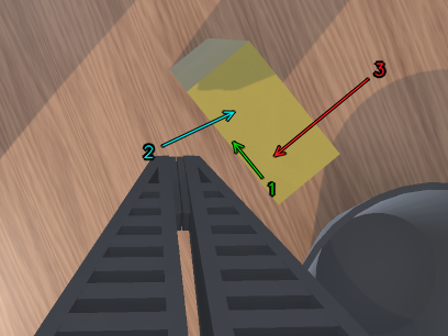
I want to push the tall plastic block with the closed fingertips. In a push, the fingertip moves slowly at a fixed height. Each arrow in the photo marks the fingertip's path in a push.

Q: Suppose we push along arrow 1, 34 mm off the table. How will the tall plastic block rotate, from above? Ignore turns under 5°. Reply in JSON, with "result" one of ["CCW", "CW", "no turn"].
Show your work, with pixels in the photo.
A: The push goes from (262, 177) to (233, 142).
In the photo, it goes mostly up.
The center of mass is at (234, 101). Projected to the push's height, it's at (227, 96).
The push's line passes left of the center of mass.
Pushing up, left of the center of mass, turns it clockwise.
Answer: {"result": "CW"}
